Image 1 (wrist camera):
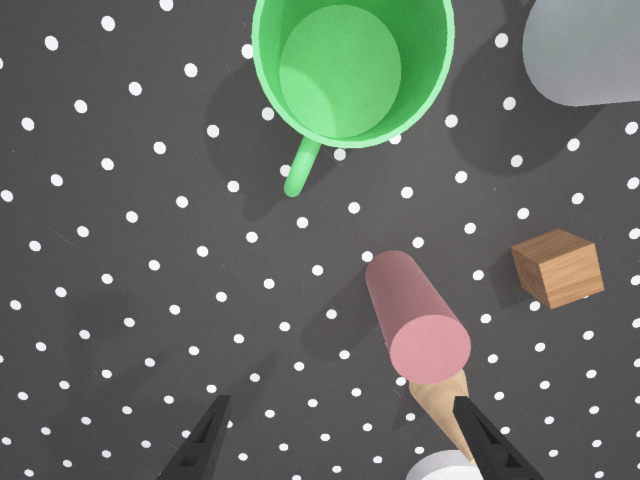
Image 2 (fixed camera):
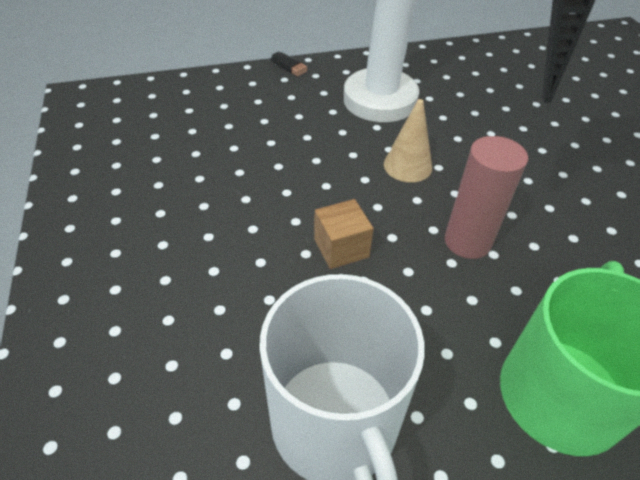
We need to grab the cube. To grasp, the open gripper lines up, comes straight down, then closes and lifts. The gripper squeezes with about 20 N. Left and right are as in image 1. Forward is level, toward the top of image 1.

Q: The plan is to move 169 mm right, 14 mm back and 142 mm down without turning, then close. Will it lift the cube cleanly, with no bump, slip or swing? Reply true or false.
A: true

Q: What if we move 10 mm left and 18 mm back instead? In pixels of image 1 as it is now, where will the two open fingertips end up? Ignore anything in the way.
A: [207, 442] and [420, 443]

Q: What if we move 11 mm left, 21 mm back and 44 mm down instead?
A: [233, 372] and [394, 373]

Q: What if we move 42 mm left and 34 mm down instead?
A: [154, 348] and [332, 349]

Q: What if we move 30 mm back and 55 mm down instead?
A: [259, 372] and [409, 373]
